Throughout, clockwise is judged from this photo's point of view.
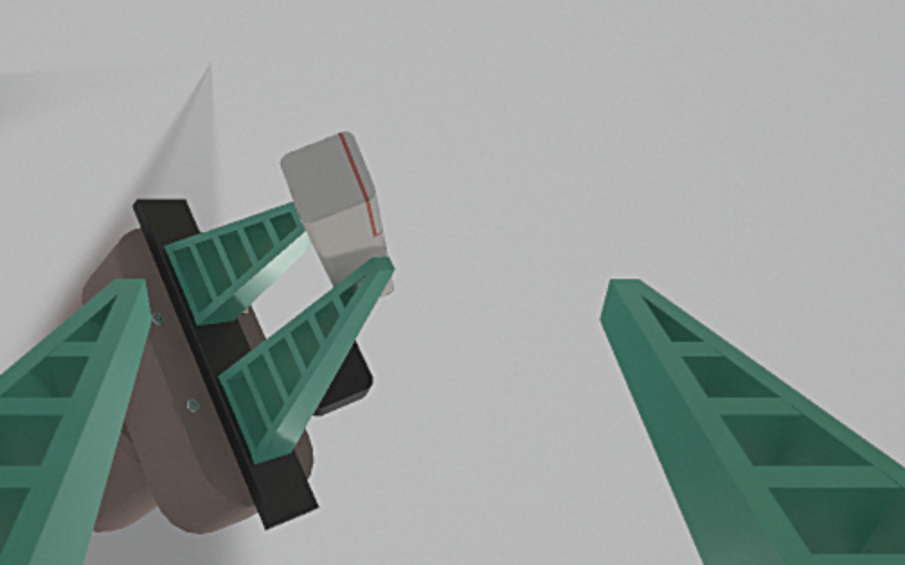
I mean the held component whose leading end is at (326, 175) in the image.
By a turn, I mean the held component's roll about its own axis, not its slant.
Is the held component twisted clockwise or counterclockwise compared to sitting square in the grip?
clockwise
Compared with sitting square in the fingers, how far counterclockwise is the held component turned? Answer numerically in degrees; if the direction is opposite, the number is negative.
-5
